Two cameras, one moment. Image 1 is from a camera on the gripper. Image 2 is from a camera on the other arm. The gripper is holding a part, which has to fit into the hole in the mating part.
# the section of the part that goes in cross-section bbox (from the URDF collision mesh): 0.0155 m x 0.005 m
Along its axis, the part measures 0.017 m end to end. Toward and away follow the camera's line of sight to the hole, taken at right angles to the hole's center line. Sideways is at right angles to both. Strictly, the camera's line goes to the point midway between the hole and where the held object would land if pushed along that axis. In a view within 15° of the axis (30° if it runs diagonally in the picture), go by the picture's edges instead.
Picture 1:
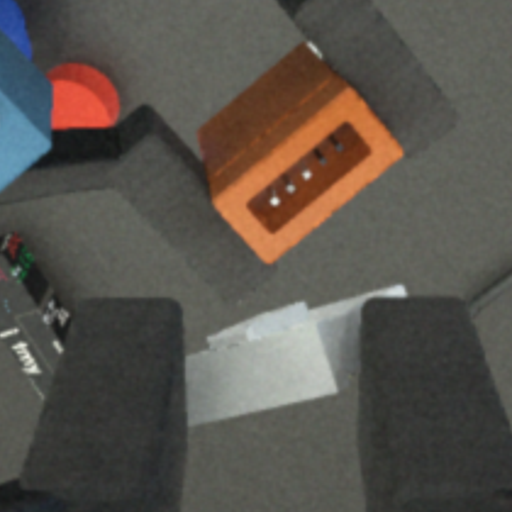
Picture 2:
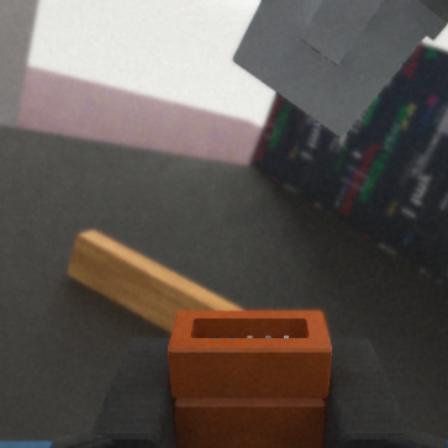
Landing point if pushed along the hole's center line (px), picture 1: (295, 227)
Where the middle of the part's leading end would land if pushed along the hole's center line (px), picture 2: (285, 314)

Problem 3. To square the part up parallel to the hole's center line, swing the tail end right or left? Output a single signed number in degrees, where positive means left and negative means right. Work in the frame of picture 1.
-31

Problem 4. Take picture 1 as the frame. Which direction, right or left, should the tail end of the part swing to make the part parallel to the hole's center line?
Right

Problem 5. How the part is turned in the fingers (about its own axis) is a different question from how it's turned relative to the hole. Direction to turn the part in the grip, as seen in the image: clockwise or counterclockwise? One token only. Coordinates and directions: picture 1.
clockwise
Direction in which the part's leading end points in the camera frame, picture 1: [0.55, -0.14, 0.83]
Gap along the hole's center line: 30.1 mm

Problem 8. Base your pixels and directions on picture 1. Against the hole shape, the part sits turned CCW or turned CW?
CW

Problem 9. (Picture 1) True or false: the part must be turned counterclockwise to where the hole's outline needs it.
True
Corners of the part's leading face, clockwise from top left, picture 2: (245, 41), (351, 118), (341, 140), (229, 61)
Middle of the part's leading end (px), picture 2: (293, 91)
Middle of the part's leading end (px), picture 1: (341, 328)
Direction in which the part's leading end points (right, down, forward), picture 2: [-0.42, 0.45, 0.78]
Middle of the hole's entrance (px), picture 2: (249, 327)

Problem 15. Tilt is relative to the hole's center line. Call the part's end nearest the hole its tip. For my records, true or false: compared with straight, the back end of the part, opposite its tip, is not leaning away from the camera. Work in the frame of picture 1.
True

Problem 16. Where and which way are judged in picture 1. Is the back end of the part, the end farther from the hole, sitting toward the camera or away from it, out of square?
Toward the camera

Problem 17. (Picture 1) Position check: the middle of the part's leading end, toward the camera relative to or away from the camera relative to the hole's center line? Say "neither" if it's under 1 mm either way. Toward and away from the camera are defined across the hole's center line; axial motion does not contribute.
Away

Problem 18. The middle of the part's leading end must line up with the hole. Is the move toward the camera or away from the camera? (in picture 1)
Toward
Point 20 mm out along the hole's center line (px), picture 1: (340, 232)
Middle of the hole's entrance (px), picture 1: (308, 178)

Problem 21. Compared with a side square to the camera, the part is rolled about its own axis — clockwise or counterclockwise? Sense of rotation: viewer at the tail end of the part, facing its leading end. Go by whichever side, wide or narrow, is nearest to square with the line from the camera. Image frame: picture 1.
Clockwise
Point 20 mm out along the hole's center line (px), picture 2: (249, 184)
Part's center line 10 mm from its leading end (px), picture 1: (285, 357)
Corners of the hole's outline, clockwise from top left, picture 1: (243, 204), (347, 118), (374, 151), (271, 236)
